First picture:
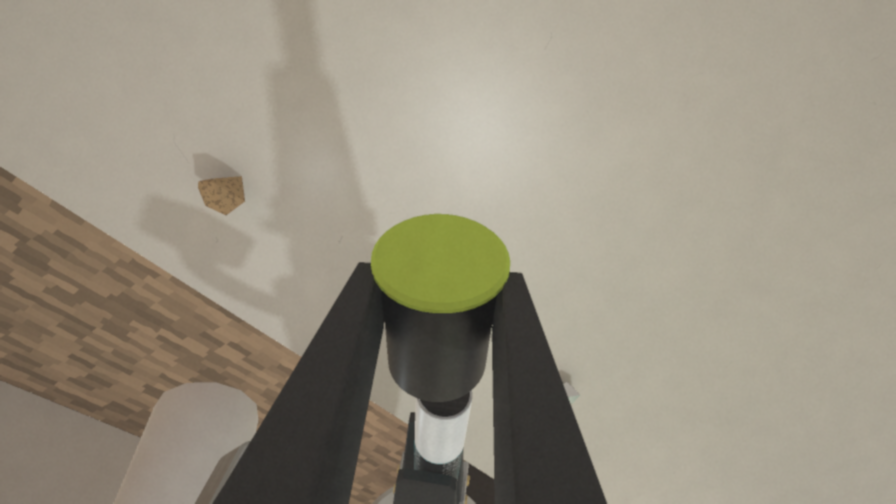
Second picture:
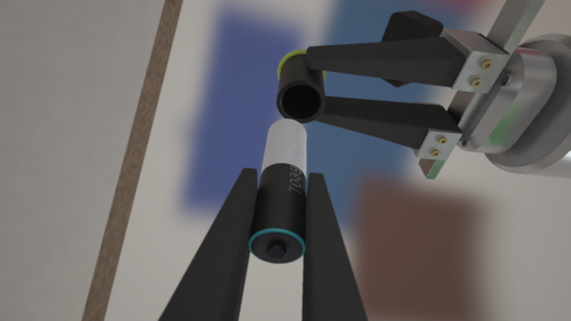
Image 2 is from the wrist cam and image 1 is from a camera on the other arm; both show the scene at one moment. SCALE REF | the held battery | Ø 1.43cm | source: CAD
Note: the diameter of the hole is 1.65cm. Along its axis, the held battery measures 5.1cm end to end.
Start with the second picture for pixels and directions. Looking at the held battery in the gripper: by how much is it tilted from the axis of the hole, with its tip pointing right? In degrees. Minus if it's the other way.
0.6
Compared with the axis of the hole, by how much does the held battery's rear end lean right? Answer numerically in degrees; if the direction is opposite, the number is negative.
-0.6
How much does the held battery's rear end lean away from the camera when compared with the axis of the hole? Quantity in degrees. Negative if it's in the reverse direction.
-1.4
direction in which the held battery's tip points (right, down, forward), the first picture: [0.06, -0.73, -0.68]
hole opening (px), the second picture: (300, 103)
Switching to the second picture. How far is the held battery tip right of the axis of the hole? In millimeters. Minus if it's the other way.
-4.8
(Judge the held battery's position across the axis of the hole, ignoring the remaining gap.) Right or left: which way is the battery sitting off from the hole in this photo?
left
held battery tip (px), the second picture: (287, 134)
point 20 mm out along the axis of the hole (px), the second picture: (300, 130)
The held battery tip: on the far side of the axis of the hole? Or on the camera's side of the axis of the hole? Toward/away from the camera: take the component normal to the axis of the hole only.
far side
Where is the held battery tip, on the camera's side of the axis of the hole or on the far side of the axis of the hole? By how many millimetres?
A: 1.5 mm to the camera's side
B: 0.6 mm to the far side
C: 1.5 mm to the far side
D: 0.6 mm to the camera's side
C
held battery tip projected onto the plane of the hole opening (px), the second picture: (289, 106)
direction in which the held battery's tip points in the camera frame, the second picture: [0.06, -0.63, 0.77]
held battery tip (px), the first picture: (444, 392)
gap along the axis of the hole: 20.9 mm
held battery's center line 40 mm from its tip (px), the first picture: (437, 461)
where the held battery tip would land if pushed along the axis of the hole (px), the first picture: (447, 341)
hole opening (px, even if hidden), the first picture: (437, 358)
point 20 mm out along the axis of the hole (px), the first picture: (435, 407)
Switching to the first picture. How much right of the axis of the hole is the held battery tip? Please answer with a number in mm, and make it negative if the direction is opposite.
2.1
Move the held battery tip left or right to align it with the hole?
left
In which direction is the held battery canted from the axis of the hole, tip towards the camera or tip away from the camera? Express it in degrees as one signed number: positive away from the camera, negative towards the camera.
-0.7
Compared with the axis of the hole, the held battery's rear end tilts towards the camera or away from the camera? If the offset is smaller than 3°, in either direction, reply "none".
none
